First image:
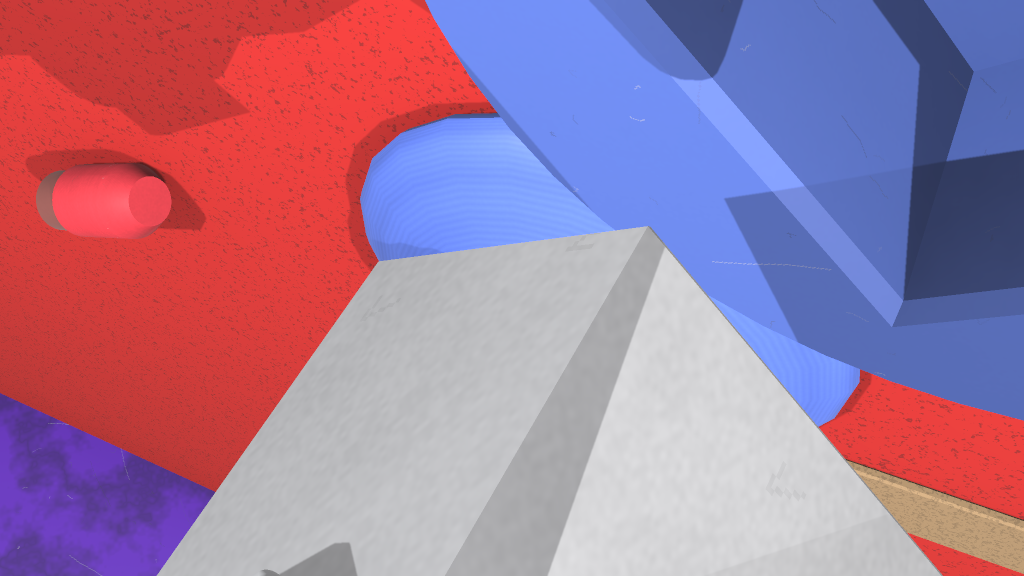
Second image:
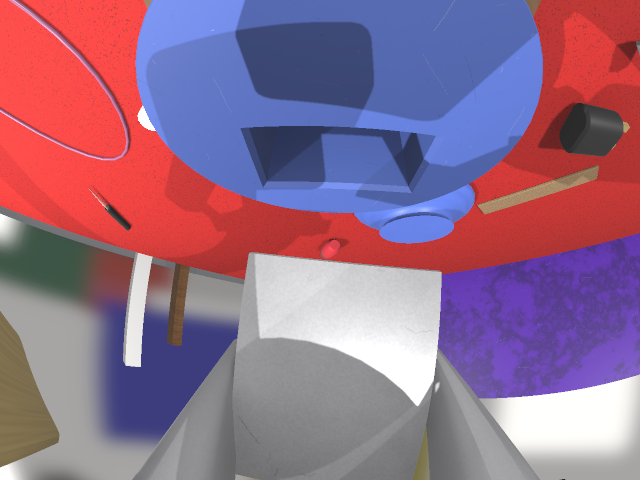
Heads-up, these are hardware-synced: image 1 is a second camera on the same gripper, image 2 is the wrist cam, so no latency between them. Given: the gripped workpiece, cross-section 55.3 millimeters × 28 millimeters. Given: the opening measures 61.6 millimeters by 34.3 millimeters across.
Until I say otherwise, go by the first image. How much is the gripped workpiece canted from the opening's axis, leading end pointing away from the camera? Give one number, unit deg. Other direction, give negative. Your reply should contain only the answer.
1
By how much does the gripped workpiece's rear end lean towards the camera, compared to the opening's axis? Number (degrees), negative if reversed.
1
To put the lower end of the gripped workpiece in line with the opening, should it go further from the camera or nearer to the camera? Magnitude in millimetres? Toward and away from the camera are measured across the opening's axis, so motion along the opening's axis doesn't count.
4.1 mm nearer
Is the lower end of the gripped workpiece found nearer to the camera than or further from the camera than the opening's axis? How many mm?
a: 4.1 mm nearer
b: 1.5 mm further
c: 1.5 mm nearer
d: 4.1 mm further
d
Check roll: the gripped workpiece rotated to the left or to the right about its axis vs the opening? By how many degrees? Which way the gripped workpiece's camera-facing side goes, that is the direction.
1° right
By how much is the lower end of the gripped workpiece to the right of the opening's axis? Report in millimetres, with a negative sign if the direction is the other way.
-2.5
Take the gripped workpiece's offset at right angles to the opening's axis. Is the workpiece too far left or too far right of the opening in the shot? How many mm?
Left, 2.5 mm
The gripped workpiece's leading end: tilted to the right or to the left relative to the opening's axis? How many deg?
5° right
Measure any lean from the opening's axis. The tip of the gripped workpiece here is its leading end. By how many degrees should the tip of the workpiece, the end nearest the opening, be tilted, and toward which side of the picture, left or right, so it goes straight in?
5° to the left
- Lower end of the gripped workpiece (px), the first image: (723, 482)
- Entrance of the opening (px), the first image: (895, 92)
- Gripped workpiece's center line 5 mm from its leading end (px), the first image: (696, 539)
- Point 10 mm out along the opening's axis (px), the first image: (865, 178)
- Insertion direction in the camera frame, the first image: [0.40, -0.80, 0.45]
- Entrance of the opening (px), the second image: (341, 162)
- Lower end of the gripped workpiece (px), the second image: (343, 270)
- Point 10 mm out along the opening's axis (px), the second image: (341, 186)
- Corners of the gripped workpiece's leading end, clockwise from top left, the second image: (251, 251), (439, 270), (408, 281), (268, 267)
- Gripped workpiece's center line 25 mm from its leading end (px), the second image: (336, 347)
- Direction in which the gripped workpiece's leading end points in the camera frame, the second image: [0.10, -0.96, 0.27]
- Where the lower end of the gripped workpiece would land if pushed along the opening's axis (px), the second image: (343, 170)
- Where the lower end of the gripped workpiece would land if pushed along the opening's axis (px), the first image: (857, 114)
